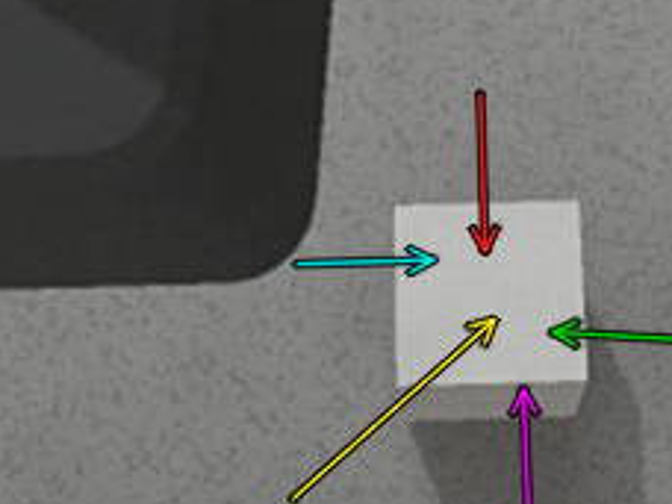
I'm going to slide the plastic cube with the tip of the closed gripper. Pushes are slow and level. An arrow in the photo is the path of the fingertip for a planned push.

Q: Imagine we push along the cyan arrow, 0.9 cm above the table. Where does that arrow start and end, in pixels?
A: From (296, 263) to (433, 260)

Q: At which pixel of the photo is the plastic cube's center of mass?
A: (488, 315)

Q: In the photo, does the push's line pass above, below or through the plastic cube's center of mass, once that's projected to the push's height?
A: Above it

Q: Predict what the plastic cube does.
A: It slides, and turns clockwise by about 15° (seen from above).
